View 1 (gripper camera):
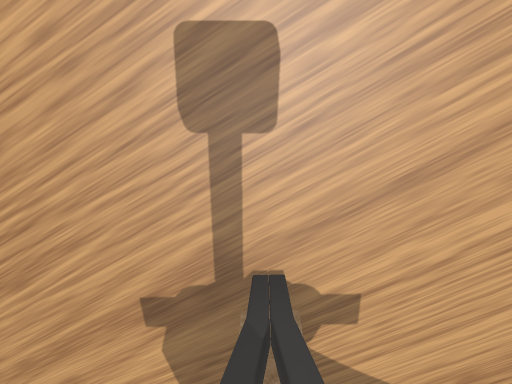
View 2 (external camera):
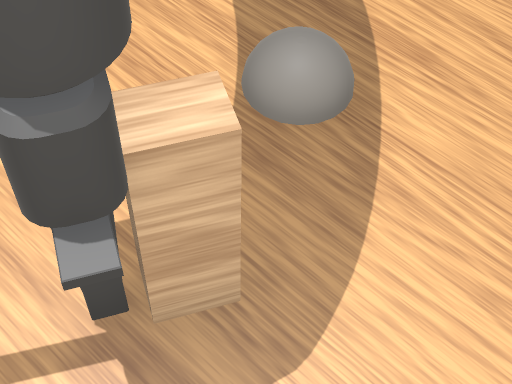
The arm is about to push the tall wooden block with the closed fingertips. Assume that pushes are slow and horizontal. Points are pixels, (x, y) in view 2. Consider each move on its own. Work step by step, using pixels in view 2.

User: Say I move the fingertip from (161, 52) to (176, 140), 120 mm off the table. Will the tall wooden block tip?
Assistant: Center of mass: (182, 211)
The push is 120 mm up, and the edge of the base is 17 mm past the center of mass.
Tipping takes table friction over about 0.1, and most tables have more.
Answer: Yes.

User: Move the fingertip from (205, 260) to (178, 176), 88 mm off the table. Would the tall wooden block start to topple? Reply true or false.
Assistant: Center of mass: (182, 211)
The push is 88 mm up, and the edge of the base is 17 mm past the center of mass.
Tipping takes table friction over about 0.2, and most tables have more.
Answer: true
